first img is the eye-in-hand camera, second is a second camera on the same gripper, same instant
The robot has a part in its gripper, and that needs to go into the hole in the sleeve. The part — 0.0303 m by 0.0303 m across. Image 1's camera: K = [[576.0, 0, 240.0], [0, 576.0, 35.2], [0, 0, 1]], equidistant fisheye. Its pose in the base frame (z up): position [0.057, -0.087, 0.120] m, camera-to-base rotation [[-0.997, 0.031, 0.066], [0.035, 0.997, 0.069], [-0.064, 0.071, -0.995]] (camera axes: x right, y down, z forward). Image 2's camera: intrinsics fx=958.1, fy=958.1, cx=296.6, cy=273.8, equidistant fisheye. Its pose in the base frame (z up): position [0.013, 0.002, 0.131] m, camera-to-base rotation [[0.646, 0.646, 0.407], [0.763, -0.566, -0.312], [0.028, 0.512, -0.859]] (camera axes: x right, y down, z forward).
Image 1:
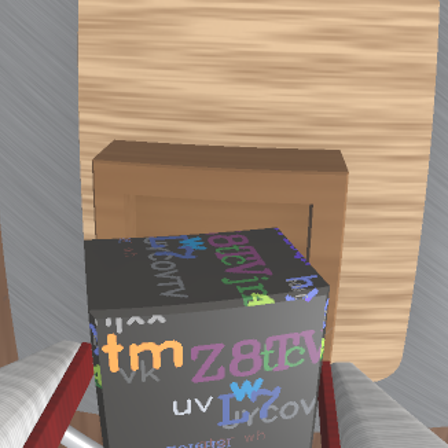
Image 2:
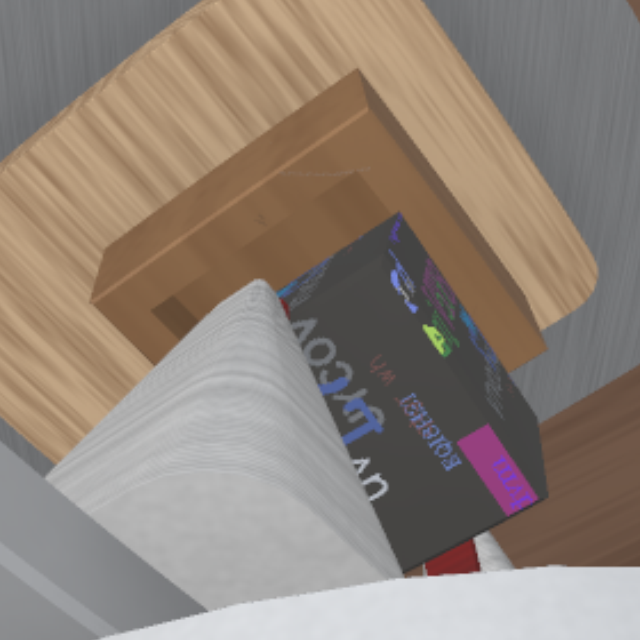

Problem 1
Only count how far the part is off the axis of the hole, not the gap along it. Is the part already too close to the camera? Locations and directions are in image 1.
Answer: No
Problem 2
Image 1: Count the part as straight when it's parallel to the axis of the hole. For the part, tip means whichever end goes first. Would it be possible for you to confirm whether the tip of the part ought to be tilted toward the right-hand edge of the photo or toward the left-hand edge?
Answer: It ought to be tilted toward the right-hand edge.
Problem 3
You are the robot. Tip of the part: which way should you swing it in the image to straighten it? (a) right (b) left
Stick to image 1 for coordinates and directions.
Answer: a
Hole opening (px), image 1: (215, 283)
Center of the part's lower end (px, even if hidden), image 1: (183, 315)
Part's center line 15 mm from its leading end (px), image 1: (203, 368)
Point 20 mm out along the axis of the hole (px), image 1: (201, 348)
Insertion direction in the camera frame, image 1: [0.06, -0.07, 1.00]
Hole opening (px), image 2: (326, 329)
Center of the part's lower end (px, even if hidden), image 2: (366, 379)
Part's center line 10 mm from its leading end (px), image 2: (356, 411)
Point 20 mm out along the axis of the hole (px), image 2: (335, 430)
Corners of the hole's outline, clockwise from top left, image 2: (150, 310), (356, 170), (493, 346), (300, 459)
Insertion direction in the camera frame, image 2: [-0.03, -0.51, 0.86]
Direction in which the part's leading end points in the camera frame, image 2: [0.17, -0.26, 0.95]
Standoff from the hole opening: 0.78 cm
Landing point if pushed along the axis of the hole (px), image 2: (360, 343)
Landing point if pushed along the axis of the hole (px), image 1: (189, 292)
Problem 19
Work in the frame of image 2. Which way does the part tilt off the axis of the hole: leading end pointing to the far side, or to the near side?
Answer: Far side
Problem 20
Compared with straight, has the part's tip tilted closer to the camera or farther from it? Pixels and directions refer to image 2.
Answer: Farther from the camera.
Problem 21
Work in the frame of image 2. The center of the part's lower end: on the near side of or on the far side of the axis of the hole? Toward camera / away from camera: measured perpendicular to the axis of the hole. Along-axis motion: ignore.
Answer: Far side
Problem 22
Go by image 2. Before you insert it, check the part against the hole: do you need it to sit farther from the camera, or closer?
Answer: Closer
